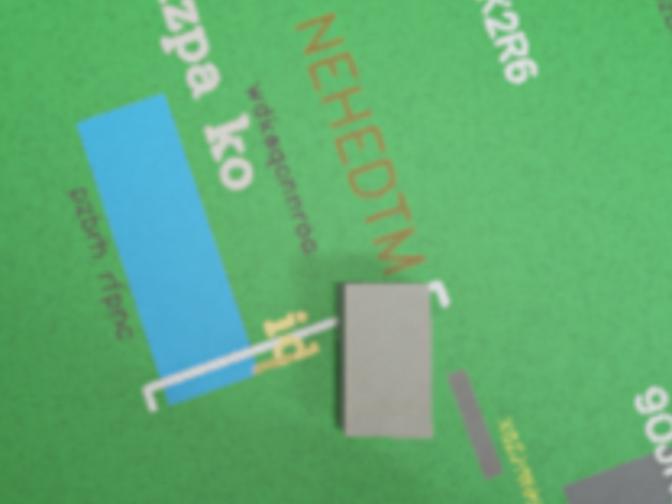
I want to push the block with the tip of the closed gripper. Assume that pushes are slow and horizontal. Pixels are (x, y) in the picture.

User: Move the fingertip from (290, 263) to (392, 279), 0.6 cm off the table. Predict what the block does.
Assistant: It slides, and turns clockwise by about 50° (seen from above).

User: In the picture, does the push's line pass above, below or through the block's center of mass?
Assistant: Above it

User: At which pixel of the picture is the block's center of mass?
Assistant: (382, 355)

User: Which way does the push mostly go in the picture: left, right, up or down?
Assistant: right
